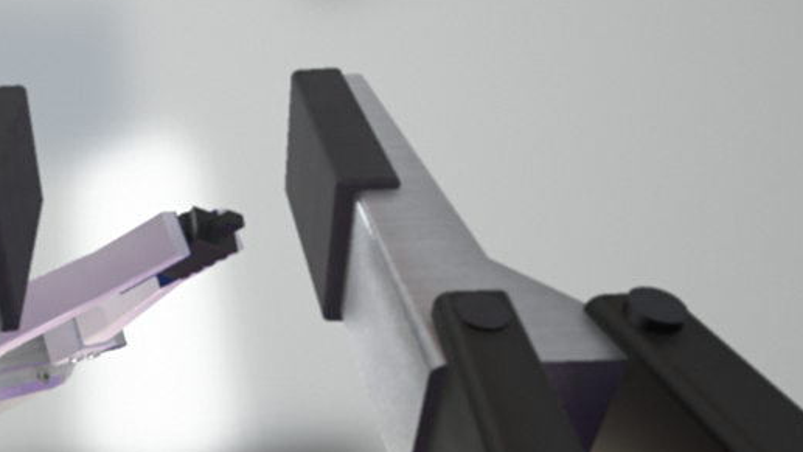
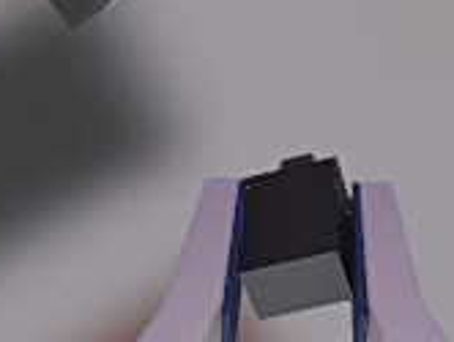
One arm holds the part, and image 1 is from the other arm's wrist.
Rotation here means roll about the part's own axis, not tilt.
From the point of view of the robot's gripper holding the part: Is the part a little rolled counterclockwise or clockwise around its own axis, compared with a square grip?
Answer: Counterclockwise
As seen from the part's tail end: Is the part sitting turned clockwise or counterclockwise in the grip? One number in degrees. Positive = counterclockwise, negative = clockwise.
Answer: 17.6
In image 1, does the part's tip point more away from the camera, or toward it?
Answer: Toward
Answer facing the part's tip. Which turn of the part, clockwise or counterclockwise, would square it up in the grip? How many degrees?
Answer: Counterclockwise, 17.6 deg
